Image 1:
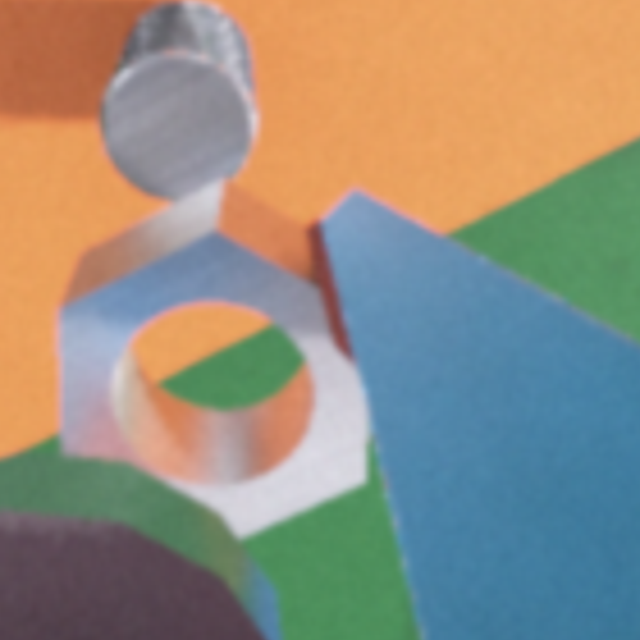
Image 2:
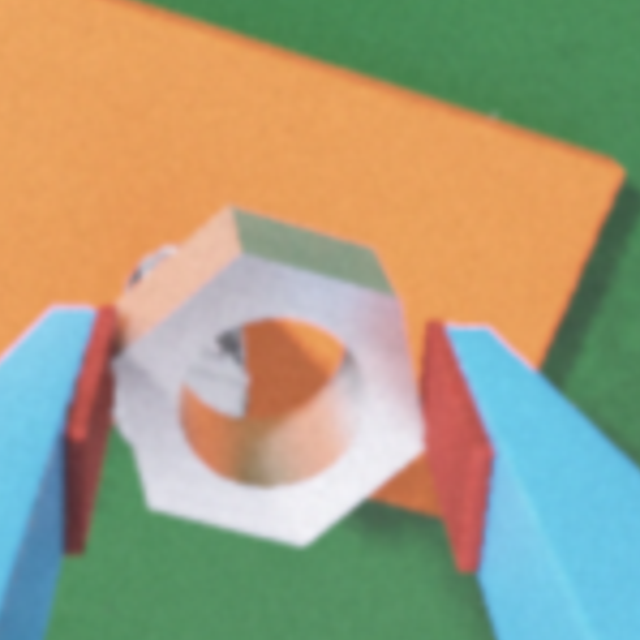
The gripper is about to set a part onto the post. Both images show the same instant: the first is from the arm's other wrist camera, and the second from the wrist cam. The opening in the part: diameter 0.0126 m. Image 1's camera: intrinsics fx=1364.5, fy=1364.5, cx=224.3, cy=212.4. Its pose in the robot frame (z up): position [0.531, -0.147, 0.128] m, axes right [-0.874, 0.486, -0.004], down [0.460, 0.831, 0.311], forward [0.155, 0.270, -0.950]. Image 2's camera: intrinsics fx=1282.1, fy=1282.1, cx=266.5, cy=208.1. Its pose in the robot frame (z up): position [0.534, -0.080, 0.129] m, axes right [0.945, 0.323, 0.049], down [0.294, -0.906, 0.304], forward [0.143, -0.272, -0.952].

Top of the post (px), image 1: (177, 129)
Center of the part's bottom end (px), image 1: (221, 329)
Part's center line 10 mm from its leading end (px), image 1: (213, 395)
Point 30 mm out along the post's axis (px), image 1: (156, 273)
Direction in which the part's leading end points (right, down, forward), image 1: [0.04, -0.34, 0.94]
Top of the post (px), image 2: (178, 403)
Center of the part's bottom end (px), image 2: (259, 341)
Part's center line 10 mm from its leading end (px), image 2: (272, 403)
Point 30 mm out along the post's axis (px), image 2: (170, 622)
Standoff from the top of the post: 11 mm
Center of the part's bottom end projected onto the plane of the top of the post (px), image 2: (253, 290)
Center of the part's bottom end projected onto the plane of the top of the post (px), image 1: (222, 274)
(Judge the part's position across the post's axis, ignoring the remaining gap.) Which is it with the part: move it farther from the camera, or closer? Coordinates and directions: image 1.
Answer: Move it closer to the camera, 11 mm.
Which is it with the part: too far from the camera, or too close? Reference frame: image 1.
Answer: Too far from the camera, 11 mm.
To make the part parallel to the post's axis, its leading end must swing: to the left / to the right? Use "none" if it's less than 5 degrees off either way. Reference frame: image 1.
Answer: none
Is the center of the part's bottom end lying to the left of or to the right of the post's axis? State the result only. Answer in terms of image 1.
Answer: Right
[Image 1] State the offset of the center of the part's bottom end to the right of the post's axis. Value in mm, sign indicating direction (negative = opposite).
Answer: 4
